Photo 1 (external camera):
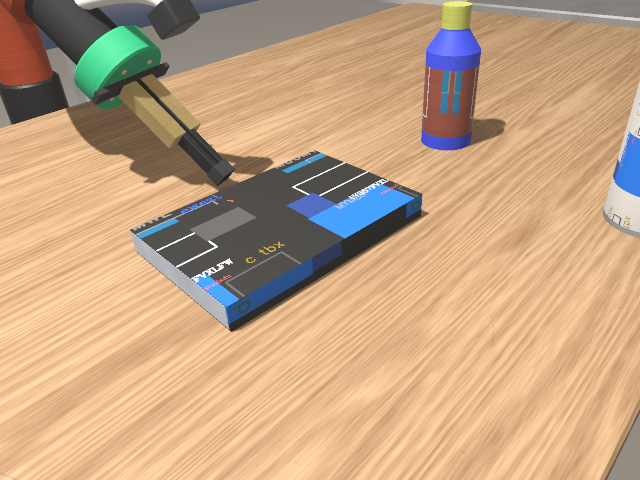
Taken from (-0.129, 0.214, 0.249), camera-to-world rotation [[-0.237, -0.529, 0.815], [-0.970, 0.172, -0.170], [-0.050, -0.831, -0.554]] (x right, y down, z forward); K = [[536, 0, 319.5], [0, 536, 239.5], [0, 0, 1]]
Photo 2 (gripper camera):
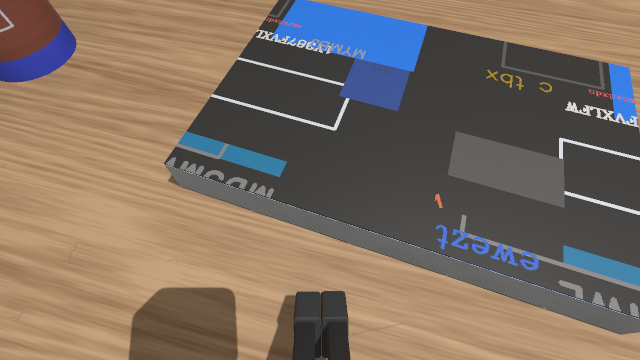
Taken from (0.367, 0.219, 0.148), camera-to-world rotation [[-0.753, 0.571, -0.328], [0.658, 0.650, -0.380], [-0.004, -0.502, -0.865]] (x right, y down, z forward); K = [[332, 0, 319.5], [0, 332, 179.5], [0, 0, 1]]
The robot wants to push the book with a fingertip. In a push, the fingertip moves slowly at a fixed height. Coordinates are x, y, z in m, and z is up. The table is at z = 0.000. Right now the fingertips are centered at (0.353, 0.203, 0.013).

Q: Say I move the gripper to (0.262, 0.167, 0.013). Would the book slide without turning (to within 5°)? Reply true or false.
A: true

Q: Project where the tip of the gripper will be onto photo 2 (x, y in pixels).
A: (408, 130)

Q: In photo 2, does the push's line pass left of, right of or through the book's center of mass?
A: Through it

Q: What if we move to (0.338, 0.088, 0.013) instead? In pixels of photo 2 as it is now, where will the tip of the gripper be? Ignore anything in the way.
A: (199, 115)

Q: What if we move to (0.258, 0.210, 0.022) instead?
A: (492, 169)

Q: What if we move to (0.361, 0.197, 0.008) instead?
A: (295, 313)

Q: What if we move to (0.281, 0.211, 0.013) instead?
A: (454, 209)
